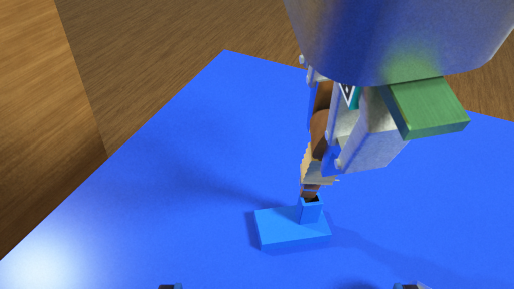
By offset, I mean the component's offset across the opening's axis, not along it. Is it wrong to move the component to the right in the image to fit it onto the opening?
No
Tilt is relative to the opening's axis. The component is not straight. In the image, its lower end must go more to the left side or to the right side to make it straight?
right
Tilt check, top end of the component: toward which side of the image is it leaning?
Right
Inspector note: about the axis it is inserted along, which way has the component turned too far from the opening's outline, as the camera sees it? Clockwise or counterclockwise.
clockwise
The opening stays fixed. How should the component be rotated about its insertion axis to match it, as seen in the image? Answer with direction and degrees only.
counterclockwise 11 degrees
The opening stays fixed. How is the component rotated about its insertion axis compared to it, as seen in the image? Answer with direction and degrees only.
clockwise 11 degrees
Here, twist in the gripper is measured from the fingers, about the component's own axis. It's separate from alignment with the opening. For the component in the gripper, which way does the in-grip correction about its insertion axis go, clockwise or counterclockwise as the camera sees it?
counterclockwise
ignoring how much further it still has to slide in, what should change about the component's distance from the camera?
make it closer
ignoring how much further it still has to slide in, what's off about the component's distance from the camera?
it's too far
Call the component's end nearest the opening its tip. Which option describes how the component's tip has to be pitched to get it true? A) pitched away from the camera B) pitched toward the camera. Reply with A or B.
B
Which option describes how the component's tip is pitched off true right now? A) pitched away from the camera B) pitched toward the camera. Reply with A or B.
A
